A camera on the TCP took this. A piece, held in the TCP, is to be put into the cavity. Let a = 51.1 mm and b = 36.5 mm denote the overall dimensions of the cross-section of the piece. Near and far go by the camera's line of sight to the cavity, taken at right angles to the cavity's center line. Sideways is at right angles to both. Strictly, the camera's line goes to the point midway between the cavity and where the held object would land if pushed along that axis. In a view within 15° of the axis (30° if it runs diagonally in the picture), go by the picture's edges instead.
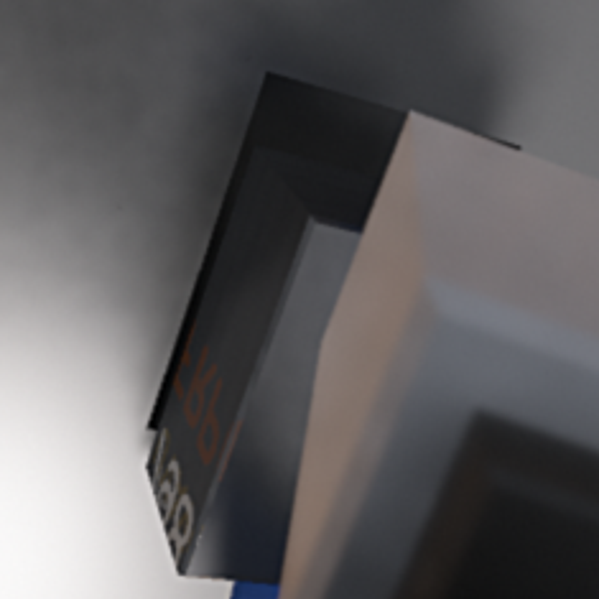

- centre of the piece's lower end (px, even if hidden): (313, 334)
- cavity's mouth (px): (333, 288)
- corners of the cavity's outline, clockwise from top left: (266, 70), (522, 146), (388, 465), (145, 429)
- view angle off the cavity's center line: 31.3°
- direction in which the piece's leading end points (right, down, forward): [-0.31, -0.42, 0.85]
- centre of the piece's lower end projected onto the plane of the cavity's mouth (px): (310, 330)

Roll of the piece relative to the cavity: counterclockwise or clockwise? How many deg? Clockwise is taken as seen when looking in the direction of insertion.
0.0°

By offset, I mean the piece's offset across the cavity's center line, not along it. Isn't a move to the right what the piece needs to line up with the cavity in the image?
Yes

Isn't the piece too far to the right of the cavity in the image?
No

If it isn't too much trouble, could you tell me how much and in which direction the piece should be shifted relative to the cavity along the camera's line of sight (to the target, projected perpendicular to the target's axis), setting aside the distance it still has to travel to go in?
3.9 mm toward the camera

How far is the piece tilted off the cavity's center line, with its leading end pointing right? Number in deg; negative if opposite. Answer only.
0.1

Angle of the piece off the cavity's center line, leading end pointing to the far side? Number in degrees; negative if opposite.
-0.1
